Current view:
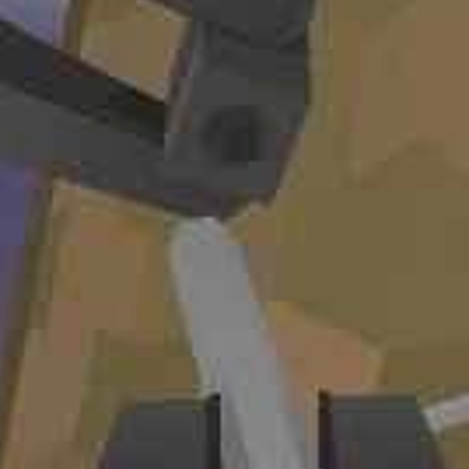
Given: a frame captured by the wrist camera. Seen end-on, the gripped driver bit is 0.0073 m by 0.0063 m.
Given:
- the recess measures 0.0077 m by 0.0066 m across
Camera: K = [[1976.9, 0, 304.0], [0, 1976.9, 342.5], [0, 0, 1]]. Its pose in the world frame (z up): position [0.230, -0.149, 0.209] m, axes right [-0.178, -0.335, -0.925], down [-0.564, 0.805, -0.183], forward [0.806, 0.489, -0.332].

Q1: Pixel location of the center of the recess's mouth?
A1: (236, 136)
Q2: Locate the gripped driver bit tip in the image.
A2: (201, 245)
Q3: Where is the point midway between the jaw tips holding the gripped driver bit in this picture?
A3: (269, 433)
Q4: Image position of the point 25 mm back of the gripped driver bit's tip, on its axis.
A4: (228, 330)
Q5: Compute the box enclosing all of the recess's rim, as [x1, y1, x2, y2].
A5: [203, 106, 270, 166]
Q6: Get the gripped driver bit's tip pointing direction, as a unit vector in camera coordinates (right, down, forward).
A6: [-0.15, -0.36, 0.92]
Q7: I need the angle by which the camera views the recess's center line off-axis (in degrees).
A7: 26°
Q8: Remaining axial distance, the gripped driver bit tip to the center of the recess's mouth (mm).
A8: 11 mm
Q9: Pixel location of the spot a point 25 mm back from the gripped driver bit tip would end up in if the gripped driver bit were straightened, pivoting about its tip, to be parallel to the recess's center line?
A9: (196, 374)
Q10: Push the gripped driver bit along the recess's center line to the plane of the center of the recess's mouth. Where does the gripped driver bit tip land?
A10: (203, 197)
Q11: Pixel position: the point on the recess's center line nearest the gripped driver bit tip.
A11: (236, 182)
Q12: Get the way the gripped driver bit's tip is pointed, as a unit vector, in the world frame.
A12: [0.97, 0.21, -0.10]
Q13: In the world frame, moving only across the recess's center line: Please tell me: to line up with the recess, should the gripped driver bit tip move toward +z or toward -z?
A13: -z
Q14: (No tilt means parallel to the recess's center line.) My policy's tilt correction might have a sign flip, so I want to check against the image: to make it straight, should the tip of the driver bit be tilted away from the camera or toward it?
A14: The tip should be tilted toward the camera.
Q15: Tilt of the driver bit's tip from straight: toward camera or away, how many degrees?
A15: Away, 11°
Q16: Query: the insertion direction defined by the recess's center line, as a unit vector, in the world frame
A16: [0.99, 0.00, -0.16]
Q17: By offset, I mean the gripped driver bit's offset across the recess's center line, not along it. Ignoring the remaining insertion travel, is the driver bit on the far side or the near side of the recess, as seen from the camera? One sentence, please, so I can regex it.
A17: It is on the far side.
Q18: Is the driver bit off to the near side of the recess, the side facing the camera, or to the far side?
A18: far
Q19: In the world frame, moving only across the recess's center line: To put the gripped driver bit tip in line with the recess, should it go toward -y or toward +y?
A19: -y
